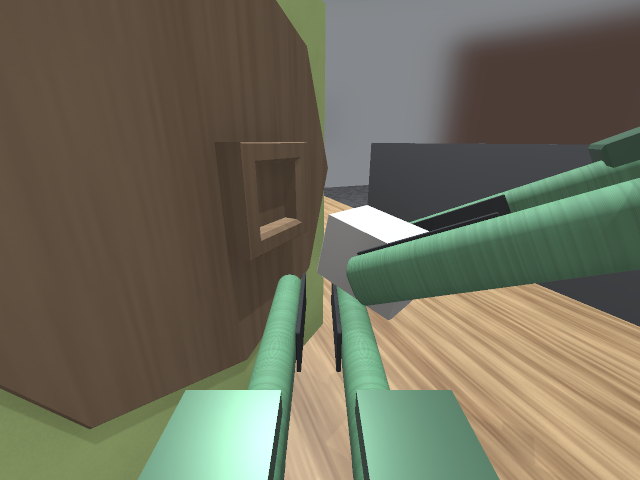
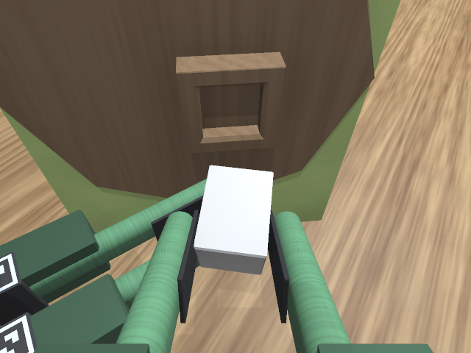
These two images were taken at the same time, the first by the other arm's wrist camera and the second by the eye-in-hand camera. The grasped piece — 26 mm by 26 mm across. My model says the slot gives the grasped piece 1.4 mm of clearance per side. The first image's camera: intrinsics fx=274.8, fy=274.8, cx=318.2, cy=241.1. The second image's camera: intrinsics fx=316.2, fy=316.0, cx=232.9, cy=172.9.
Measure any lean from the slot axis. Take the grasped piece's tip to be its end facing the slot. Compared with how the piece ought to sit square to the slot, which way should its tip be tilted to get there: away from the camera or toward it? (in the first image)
Toward it
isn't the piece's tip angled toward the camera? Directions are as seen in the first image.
no
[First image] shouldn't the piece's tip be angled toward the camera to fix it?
yes
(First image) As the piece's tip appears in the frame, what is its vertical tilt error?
Tip tilted up
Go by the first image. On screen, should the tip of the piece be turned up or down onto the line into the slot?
down
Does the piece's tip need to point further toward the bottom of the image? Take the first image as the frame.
Yes
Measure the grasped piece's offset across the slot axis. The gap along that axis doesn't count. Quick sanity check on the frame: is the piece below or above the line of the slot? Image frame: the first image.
Below
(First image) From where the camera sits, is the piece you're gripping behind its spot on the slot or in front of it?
Behind
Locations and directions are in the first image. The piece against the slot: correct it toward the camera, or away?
toward the camera
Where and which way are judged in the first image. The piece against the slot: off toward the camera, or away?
away
